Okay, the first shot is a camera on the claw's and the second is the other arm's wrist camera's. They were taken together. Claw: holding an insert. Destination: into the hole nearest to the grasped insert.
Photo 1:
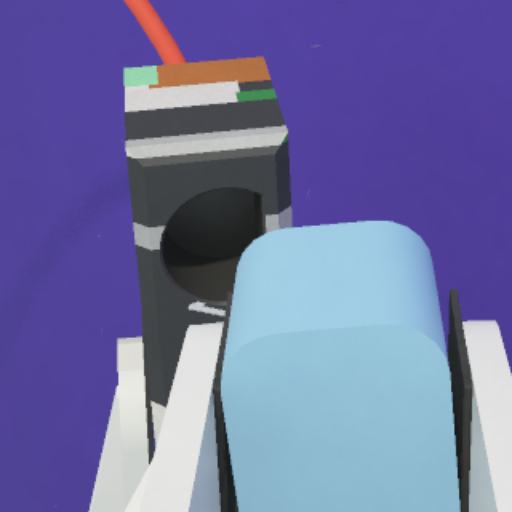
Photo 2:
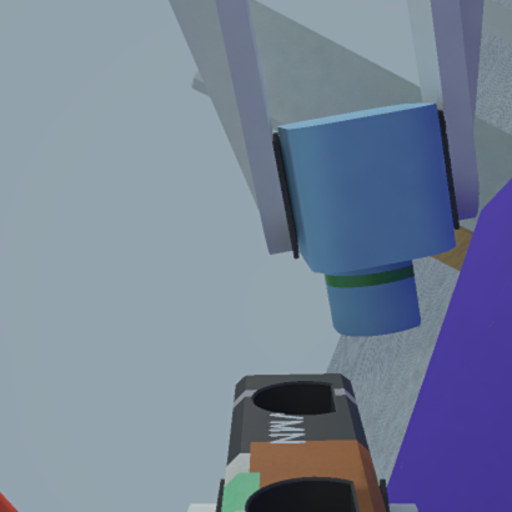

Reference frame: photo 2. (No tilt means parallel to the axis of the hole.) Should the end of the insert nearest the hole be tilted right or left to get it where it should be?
left

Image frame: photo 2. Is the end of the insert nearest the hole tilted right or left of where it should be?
right

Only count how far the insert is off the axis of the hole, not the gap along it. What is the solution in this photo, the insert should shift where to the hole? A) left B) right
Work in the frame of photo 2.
A

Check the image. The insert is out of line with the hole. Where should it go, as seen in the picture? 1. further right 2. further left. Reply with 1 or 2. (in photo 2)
2

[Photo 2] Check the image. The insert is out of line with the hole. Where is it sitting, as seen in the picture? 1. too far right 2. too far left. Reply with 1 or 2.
1
